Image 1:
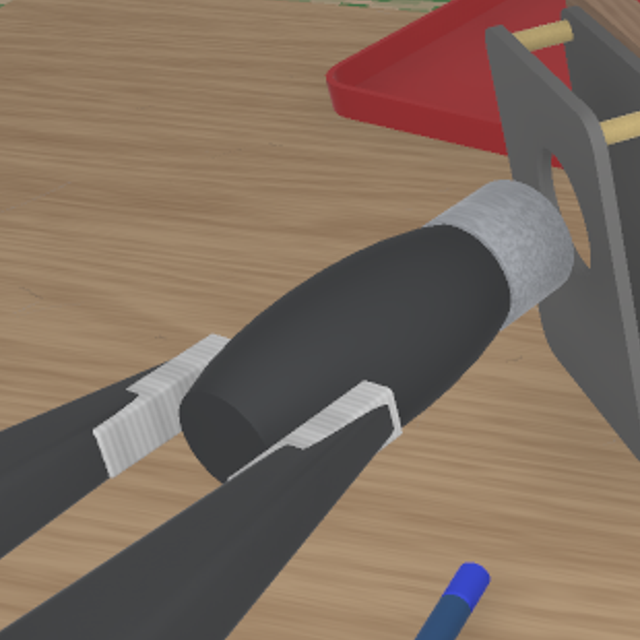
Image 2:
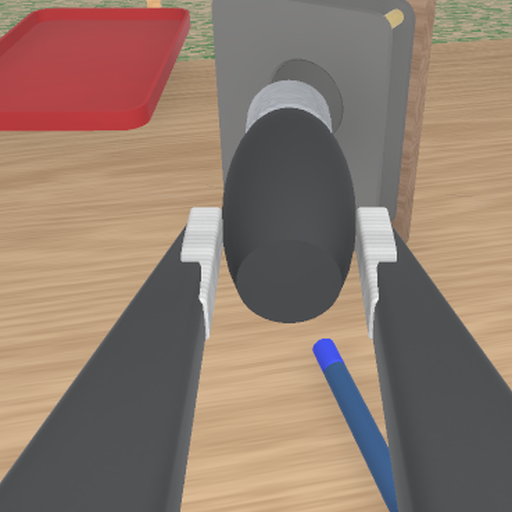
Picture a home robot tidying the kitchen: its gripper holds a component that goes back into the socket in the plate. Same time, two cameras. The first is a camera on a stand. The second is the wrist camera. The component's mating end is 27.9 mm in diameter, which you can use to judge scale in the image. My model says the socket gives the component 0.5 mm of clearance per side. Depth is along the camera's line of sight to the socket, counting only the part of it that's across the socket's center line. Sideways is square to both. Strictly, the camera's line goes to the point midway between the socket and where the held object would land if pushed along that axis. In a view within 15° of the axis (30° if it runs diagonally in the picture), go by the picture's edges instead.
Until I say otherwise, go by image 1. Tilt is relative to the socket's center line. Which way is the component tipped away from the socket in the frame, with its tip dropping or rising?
rising
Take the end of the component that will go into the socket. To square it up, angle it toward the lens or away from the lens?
Toward the lens
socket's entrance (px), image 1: (563, 213)
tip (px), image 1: (526, 233)
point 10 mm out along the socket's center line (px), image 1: (521, 226)
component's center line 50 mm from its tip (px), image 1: (372, 341)
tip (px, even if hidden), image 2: (288, 117)
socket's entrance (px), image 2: (303, 102)
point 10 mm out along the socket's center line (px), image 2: (289, 112)
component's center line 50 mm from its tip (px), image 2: (288, 192)
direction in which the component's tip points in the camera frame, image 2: [0.00, -0.53, 0.85]
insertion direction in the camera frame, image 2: [0.51, -0.47, 0.72]
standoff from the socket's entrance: 9 mm
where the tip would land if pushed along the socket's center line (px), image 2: (302, 108)
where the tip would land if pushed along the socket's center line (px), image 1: (564, 222)
